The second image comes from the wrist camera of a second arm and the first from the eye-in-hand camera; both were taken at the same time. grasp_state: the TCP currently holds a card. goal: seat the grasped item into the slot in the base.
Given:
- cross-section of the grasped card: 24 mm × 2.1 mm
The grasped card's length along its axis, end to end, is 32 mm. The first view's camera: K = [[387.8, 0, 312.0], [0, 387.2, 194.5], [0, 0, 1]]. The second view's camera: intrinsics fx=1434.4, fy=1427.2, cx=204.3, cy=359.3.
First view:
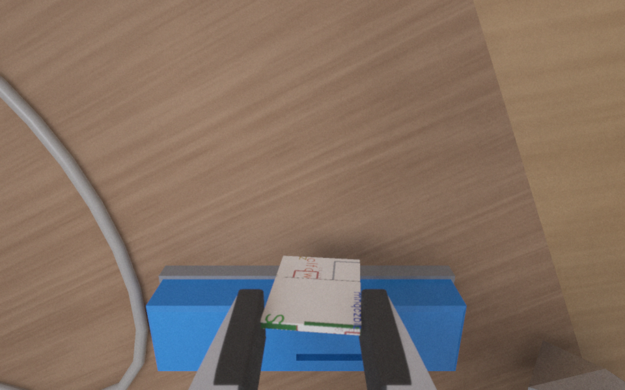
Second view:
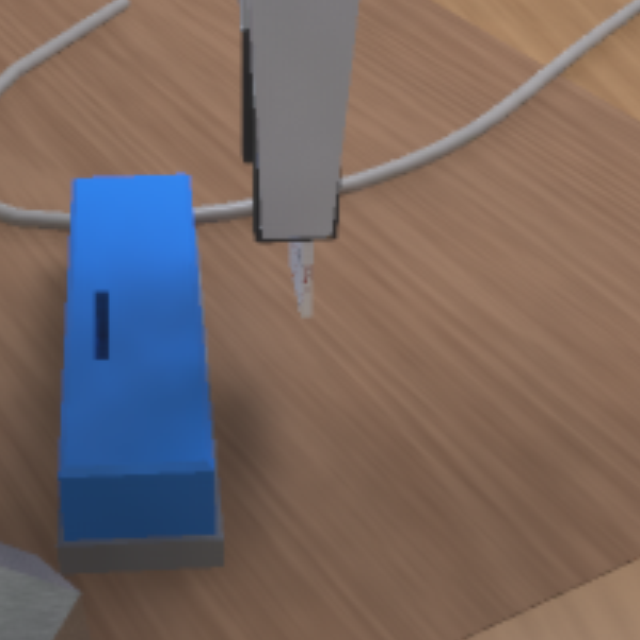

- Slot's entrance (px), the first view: (330, 357)
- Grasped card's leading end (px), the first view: (321, 260)
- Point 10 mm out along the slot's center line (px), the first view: (331, 379)
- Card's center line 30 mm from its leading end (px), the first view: (310, 323)
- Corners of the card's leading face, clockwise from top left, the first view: (283, 255), (359, 259), (359, 265), (283, 261)
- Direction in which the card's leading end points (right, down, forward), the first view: [0.10, -0.35, 0.93]
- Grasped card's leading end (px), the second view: (300, 290)
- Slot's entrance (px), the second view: (101, 324)
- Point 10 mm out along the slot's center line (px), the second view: (98, 286)
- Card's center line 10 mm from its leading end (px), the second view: (301, 249)
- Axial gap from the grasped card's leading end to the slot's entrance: 4.0 mm
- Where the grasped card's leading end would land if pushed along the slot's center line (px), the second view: (299, 306)
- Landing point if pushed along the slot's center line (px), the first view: (320, 254)

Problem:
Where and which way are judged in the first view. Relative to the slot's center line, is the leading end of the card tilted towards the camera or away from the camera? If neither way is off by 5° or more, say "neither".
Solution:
neither

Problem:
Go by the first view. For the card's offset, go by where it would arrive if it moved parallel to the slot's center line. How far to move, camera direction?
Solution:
42.8 mm away from the camera.

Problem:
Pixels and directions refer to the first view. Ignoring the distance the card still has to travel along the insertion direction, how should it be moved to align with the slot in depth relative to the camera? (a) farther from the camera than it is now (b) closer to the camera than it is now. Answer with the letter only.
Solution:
a

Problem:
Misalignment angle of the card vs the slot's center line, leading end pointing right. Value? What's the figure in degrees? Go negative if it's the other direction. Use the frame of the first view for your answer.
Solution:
+6.0

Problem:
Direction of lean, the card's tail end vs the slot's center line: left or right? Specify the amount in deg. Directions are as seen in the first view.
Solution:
Left, 6.0°

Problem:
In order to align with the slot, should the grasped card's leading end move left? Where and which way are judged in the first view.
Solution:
No

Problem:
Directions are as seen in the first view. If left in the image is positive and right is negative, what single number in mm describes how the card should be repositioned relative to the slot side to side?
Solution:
-1.5 mm
